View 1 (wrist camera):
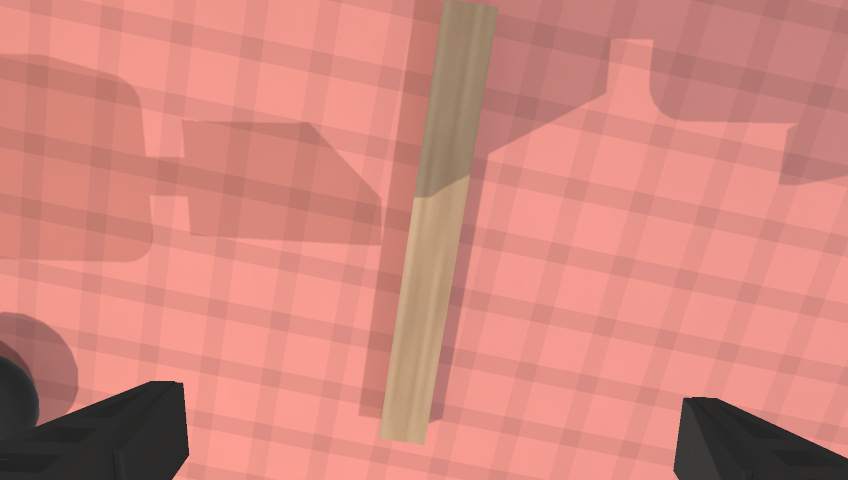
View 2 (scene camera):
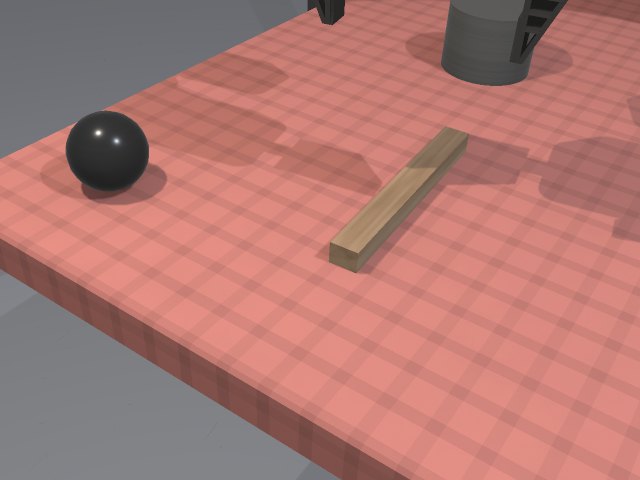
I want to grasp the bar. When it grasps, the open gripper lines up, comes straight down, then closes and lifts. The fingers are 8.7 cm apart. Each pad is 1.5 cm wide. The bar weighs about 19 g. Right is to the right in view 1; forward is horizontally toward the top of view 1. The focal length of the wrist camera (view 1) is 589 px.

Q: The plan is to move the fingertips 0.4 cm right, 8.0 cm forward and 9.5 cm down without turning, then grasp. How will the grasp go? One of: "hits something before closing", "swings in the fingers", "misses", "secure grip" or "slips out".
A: secure grip

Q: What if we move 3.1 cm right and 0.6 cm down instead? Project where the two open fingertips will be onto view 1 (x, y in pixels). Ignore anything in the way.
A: (363, 402) and (831, 417)

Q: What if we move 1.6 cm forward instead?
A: (178, 335) and (686, 349)

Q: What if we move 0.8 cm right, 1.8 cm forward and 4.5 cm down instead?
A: (286, 253) and (643, 263)
